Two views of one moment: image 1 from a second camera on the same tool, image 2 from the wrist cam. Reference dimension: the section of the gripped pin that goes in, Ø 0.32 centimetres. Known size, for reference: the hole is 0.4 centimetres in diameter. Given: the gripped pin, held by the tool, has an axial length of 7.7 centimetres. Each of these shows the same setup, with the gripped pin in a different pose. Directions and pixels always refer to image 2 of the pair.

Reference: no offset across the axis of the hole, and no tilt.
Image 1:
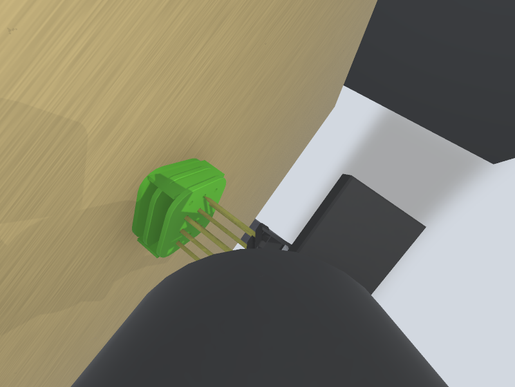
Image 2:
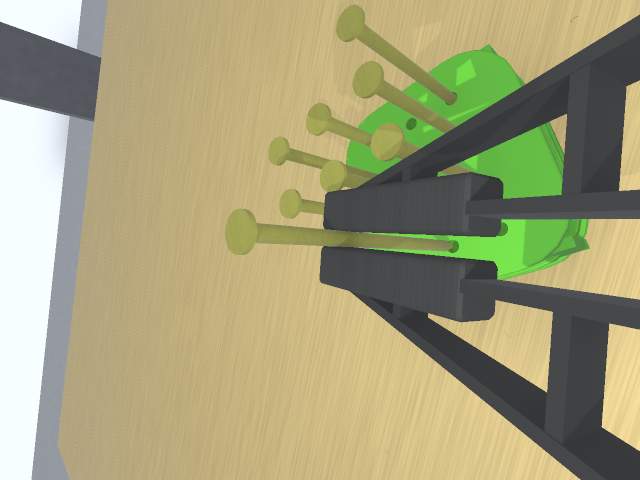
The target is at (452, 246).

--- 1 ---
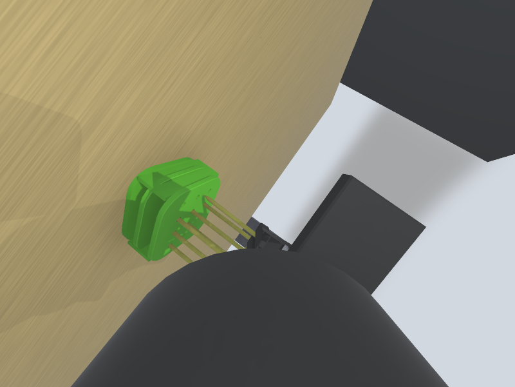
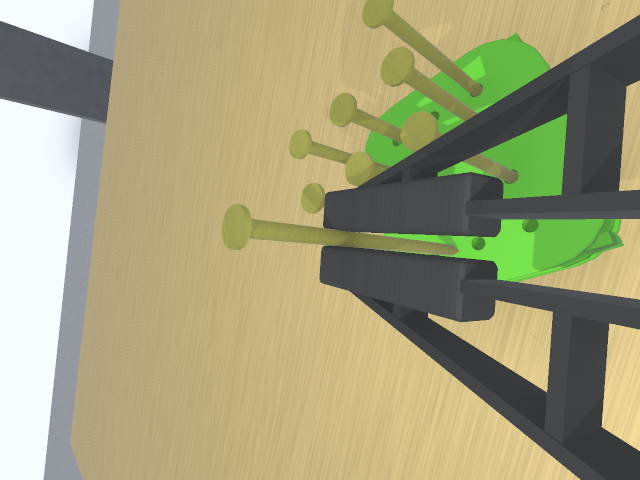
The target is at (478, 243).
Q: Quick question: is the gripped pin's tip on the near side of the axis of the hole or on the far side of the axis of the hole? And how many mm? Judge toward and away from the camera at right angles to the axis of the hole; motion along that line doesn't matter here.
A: 5.0 mm to the far side
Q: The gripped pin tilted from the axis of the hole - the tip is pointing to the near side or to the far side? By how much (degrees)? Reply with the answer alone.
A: 1 degree to the near side
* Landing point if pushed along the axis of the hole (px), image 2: (460, 250)
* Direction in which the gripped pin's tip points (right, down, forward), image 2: [0.71, 0.07, 0.70]

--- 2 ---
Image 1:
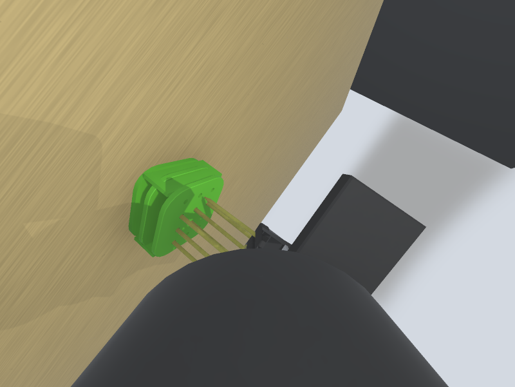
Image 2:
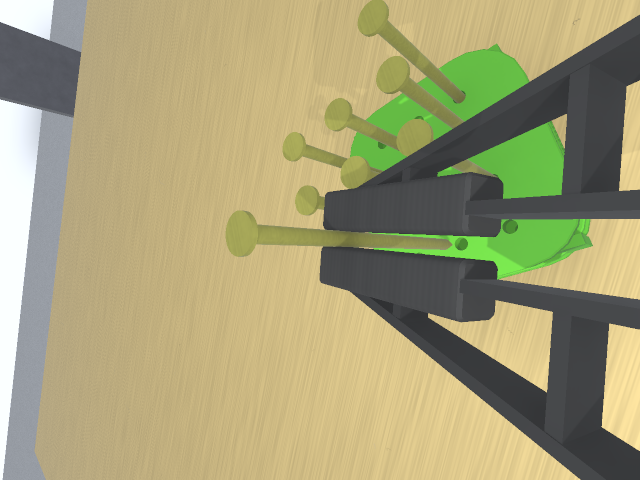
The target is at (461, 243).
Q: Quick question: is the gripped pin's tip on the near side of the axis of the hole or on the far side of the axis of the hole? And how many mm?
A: 1.9 mm to the far side
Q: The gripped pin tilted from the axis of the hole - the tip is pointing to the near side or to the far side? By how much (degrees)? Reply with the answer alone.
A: 3 degrees to the near side
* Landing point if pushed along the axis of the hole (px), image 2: (454, 245)
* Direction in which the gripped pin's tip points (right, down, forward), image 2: [0.68, 0.03, 0.73]

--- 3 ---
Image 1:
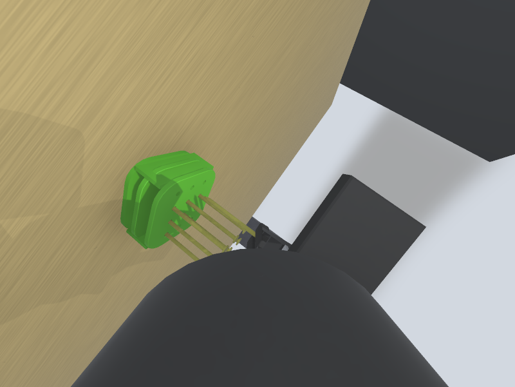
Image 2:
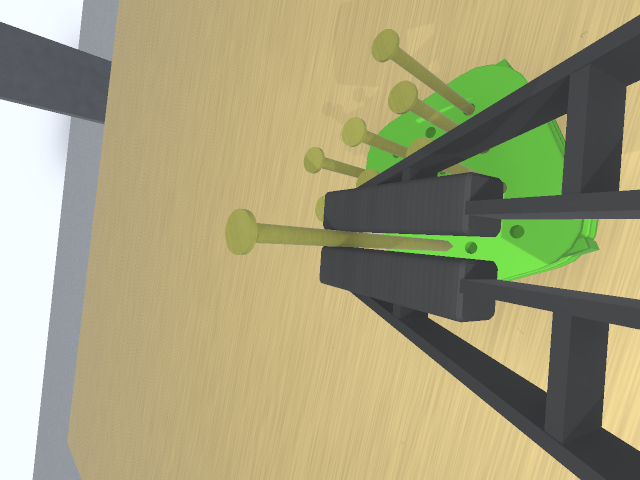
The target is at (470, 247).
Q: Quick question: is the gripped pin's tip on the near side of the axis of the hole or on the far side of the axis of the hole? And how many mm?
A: 1.0 mm to the far side
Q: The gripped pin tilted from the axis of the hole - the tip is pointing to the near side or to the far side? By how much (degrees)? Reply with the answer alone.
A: 0 degrees
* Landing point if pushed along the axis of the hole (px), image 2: (467, 247)
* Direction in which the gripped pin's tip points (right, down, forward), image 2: [0.69, 0.04, 0.73]
